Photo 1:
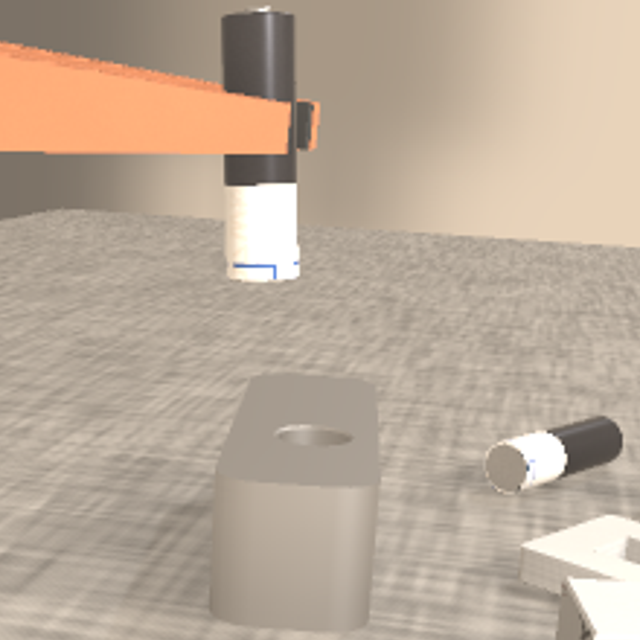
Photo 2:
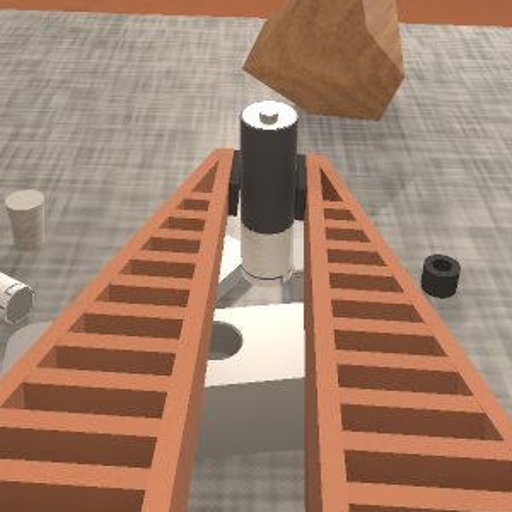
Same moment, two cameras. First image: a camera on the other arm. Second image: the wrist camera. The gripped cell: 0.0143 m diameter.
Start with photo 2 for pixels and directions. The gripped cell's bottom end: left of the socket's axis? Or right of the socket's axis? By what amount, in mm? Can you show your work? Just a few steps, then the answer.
Bottom at (267, 270), socket at (215, 340)
Gap along the axis ≈ 35.0 mm
Pushed straight in, it lands at (262, 365)
Its miss has a component of 47.9 px right
Scale that way ≈ 3.32 px/mm
Offset = 47.9 / 3.32 = 14.4 mm
Answer: Right, 14.4 mm

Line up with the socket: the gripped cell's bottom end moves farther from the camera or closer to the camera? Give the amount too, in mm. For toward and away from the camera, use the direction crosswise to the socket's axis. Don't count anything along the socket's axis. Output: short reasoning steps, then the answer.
Photo 2: bottom at (267, 270), socket at (215, 340)
Photo 1: bottom at (262, 278), socket at (314, 435)
Let g be the gap along the axis, d the offset away from photo 2's camera, and s the offset to the right in photo 2
s ≈ 14.4 mm
In photo 2 it looks 18.6 mm out along the axis: 0.74 g + 0.68 d - 0.03 s = 18.6
In photo 1 it looks -12.4 mm across the axis (right is positive): 0.99 d - 0.17 s = -12.4
Solving: g = 35.0 mm, d = -10.1 mm
Answer: Farther, 10.1 mm

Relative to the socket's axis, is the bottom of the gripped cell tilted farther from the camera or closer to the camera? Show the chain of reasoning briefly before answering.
If it were straight, the gripped cell would be seen about 52° from end-on
It's seen about 48° from end-on
Its tail end leans 52 - 48 = 4° closer to the camera, so its bottom points farther from the camera
Answer: Farther

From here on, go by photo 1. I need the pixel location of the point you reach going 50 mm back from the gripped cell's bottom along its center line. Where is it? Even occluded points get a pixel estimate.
(257, 15)

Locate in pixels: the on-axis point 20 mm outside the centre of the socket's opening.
(319, 344)

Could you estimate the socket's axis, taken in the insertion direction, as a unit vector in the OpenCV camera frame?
[-0.04, 0.96, 0.29]

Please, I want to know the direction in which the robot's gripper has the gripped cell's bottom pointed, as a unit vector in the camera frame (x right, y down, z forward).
[0.02, 0.97, 0.25]

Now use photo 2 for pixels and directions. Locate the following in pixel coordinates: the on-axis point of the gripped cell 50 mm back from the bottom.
(269, 114)

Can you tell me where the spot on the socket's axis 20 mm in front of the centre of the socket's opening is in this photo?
(215, 288)

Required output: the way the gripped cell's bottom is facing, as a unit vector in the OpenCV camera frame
[-0.01, 0.85, 0.52]

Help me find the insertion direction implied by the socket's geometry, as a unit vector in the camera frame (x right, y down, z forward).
[-0.04, 0.89, 0.45]

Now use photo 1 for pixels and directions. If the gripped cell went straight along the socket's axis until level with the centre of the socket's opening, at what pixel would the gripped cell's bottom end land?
(253, 446)

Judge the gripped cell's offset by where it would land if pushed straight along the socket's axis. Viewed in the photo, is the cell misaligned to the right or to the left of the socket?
Left

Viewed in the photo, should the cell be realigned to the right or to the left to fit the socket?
Right

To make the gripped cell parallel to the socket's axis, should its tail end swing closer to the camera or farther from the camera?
Closer
